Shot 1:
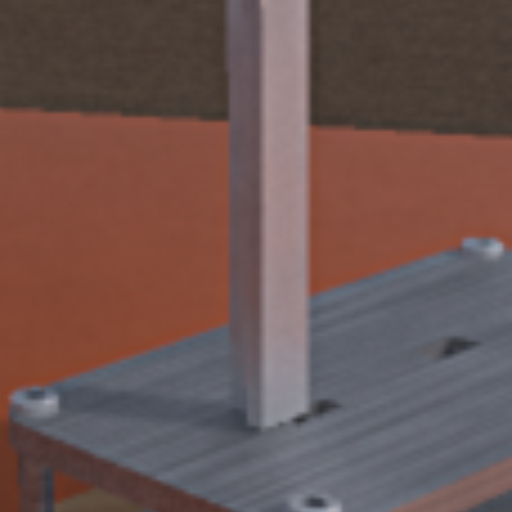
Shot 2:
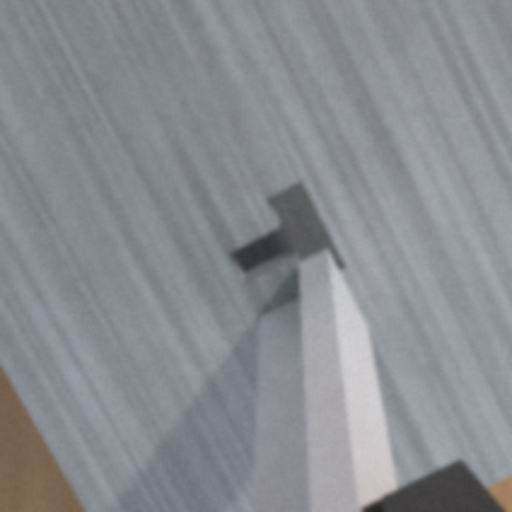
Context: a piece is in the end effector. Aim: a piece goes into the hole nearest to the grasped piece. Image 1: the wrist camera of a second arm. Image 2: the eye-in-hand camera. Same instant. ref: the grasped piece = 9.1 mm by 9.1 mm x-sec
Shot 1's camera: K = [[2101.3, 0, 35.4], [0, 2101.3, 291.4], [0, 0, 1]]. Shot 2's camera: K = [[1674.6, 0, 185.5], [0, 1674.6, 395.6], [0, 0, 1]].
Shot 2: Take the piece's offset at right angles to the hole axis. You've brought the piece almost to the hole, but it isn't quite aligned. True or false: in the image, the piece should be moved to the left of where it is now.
True
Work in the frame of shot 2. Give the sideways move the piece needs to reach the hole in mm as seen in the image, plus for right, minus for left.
-3 mm
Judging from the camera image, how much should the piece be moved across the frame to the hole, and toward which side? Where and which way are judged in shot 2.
3 mm toward the left
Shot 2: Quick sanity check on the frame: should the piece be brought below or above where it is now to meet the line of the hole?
Above
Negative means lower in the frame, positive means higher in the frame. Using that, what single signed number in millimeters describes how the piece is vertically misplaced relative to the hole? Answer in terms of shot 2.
-6 mm
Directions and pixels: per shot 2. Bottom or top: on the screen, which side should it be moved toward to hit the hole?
top
